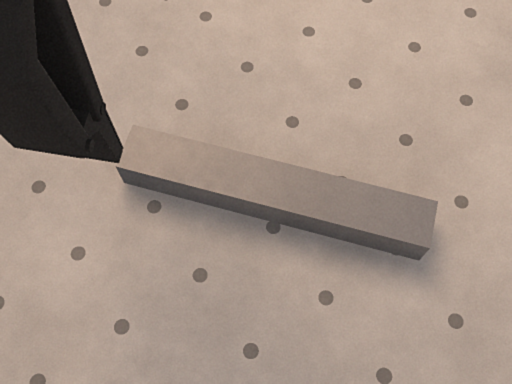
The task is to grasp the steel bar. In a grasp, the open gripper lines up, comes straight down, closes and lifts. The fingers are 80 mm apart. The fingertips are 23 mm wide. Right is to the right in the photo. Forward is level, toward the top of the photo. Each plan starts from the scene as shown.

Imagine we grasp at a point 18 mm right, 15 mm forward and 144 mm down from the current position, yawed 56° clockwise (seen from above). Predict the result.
A finger hits the steel bar on the way in.

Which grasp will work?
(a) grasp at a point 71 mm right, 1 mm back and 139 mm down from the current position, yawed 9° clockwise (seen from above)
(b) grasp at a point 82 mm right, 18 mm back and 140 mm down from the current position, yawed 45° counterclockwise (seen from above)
(a)

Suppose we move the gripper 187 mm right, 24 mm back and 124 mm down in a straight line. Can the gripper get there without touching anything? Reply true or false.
true

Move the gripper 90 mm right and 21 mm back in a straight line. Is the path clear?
Yes.

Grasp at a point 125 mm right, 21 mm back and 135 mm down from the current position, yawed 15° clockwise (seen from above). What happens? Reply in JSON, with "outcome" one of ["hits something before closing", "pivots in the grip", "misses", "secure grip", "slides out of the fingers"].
{"outcome": "pivots in the grip"}
